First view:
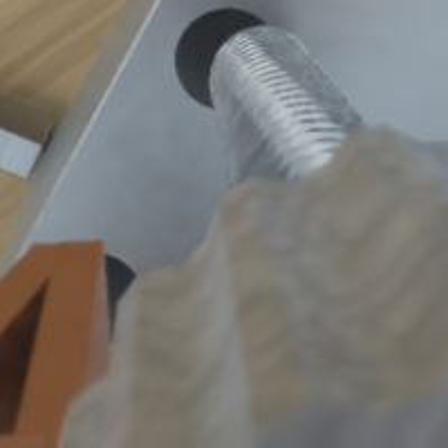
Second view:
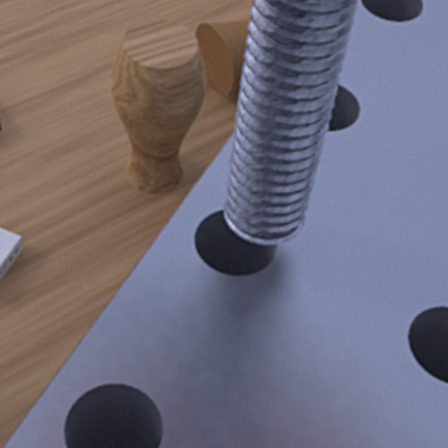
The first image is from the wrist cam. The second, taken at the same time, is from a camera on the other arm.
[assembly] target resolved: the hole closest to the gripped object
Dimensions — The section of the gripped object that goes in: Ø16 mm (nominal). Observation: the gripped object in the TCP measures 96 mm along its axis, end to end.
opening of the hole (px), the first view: (227, 59)
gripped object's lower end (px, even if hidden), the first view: (262, 77)
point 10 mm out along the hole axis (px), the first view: (232, 81)
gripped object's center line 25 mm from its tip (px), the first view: (287, 133)
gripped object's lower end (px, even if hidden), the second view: (263, 215)
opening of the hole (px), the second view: (235, 241)
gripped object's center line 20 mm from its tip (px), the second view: (278, 139)
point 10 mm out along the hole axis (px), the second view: (241, 210)
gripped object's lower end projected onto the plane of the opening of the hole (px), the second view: (258, 242)
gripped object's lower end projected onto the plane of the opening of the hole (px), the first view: (256, 59)

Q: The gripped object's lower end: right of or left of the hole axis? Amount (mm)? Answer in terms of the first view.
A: 4.3 mm right

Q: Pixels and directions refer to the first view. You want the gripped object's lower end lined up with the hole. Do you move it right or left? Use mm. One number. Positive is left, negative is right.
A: 4.3

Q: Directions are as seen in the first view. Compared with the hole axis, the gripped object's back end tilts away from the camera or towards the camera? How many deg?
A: 4 degrees towards

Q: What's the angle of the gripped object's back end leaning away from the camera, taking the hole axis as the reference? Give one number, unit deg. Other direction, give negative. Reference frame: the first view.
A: -4

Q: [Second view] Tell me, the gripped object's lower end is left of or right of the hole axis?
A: right

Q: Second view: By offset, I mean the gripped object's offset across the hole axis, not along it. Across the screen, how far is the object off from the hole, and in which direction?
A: 4.4 mm to the right
